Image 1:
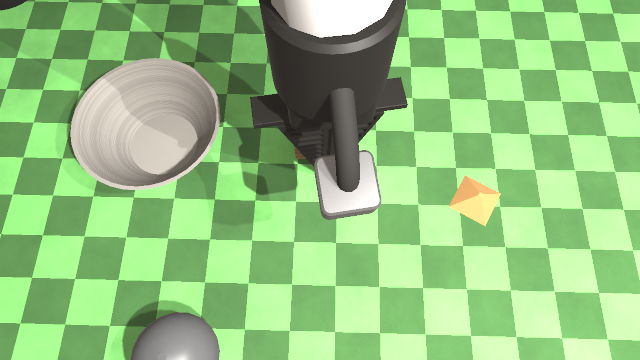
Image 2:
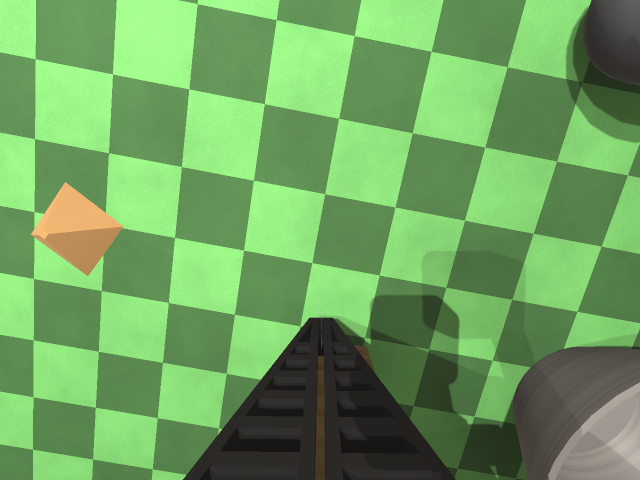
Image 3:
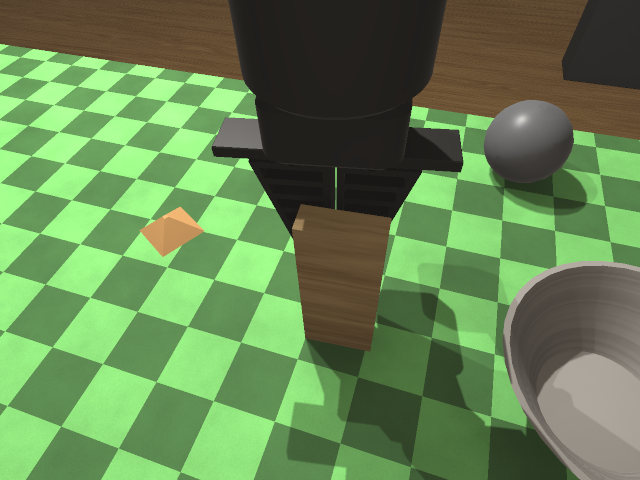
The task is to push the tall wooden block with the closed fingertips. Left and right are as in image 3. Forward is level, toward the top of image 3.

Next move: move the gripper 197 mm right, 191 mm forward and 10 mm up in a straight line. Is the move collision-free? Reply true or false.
false
